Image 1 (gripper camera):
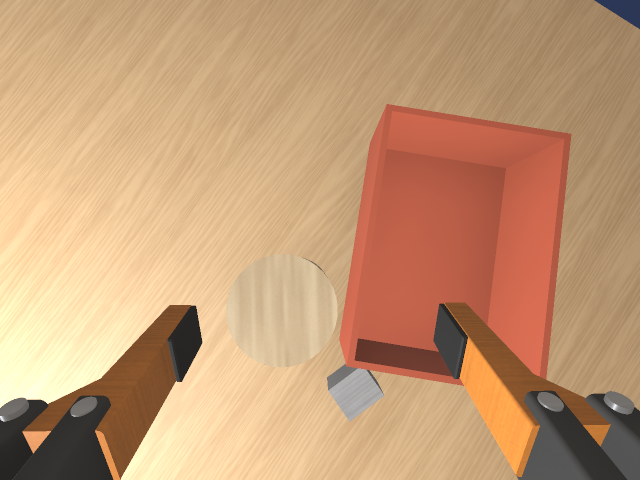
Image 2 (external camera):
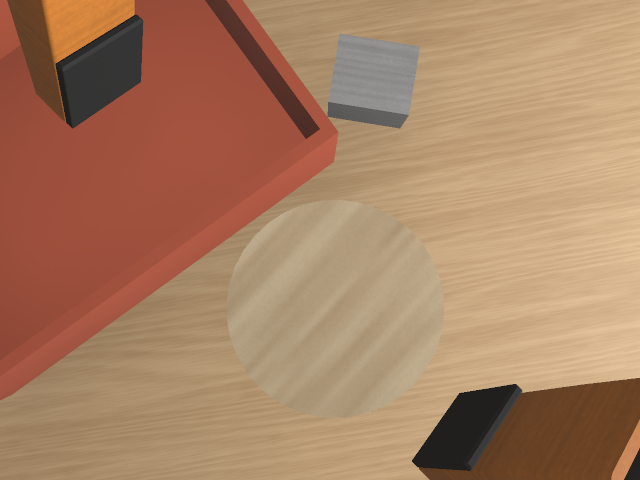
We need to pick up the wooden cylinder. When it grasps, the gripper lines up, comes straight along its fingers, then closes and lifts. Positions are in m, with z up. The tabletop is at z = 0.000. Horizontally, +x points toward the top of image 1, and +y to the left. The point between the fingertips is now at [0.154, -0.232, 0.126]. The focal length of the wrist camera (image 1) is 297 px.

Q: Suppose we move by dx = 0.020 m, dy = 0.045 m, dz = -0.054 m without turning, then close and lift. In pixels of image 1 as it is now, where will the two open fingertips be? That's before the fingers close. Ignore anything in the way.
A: [156, 267] and [313, 266]

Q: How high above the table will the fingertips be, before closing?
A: 0.072 m

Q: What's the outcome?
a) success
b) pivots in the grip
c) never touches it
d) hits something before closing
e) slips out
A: d
